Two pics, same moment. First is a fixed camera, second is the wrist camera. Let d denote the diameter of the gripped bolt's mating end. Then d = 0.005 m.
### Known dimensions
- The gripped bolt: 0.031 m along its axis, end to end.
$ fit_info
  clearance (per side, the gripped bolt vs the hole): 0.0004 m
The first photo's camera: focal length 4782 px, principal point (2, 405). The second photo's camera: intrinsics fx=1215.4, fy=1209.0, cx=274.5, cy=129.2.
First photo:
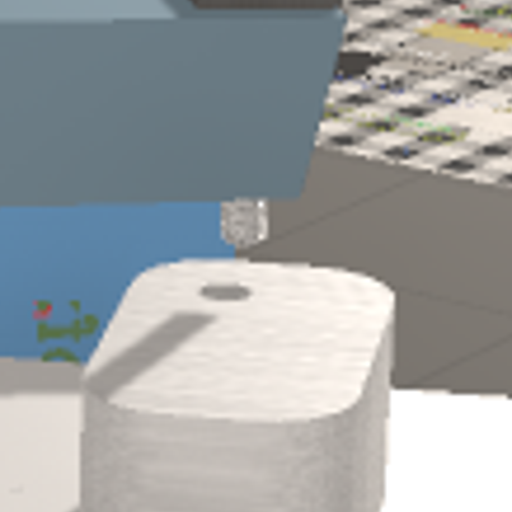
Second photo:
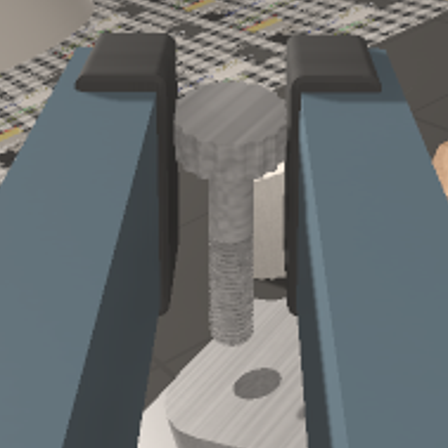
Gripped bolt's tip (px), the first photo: (244, 234)
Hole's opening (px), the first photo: (225, 292)
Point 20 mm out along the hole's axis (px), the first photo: (231, 113)
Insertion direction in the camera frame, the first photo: [-0.02, 0.94, 0.34]
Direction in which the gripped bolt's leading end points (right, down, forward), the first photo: [0.06, 0.79, 0.61]
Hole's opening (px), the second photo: (257, 383)
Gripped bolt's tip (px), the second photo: (231, 332)
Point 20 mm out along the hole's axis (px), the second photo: (212, 235)
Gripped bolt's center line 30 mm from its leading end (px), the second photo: (230, 119)
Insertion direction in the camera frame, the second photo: [0.24, 0.89, 0.39]
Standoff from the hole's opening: 5.7 mm
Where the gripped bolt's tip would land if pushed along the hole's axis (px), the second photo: (243, 371)
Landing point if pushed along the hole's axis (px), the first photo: (242, 284)
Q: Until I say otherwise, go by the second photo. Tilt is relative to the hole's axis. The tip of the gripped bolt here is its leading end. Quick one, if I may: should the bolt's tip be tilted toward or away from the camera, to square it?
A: Toward
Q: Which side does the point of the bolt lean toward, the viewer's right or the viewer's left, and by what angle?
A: The viewer's left, 12.0°
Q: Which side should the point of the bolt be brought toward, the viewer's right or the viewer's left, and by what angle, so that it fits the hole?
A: The viewer's right, 12.0°
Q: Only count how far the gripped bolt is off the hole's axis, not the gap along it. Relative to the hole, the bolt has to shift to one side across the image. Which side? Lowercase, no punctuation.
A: right
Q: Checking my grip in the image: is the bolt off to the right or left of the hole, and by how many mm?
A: Left, 1.1 mm
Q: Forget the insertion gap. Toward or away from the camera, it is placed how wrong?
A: Too far away from the camera
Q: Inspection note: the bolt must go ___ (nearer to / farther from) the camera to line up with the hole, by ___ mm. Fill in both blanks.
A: Nearer to, 3.1 mm
